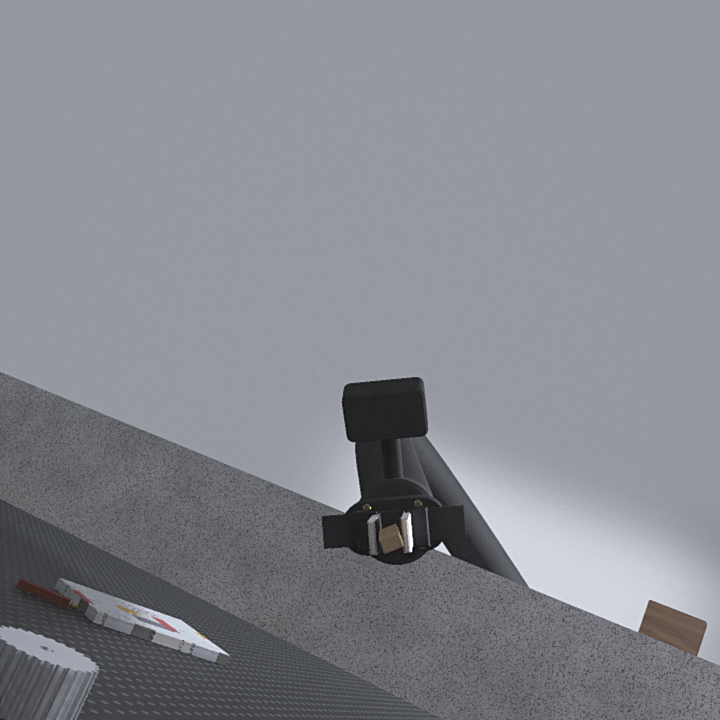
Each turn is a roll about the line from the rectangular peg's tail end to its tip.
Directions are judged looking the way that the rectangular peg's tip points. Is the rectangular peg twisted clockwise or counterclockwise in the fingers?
clockwise
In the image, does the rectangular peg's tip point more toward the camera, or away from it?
toward
